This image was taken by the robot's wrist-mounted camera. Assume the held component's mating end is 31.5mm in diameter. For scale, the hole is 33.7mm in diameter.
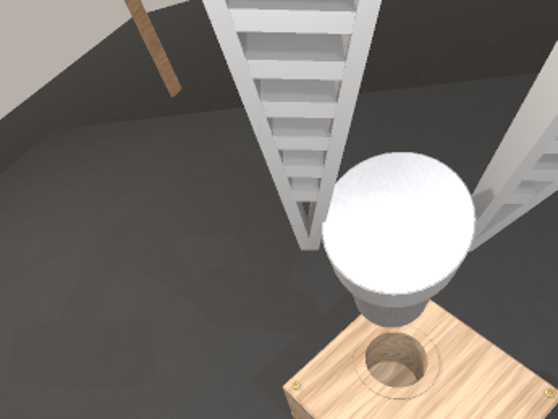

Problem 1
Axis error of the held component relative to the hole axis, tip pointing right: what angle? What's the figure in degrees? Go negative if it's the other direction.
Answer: 0
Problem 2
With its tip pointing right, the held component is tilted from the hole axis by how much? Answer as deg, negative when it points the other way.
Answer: 0
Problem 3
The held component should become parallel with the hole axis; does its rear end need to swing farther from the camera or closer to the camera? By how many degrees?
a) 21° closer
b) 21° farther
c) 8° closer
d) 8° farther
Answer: b
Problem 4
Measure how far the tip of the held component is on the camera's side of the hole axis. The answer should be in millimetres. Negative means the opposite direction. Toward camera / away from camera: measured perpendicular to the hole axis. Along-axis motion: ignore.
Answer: -1
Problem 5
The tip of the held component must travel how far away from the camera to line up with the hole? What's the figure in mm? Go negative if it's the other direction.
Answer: -1
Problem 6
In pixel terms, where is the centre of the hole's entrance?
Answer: (396, 358)
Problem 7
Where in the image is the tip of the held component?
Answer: (390, 292)
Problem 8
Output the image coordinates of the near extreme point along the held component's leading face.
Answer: (385, 323)
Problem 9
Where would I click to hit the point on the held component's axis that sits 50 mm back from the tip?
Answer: (392, 264)
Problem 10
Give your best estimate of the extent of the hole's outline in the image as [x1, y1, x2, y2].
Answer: [365, 332, 427, 387]
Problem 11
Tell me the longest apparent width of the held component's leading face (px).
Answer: 65 px
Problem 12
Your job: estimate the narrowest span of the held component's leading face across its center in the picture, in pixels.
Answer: 61 px
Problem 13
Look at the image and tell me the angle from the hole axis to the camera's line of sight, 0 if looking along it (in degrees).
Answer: 24°
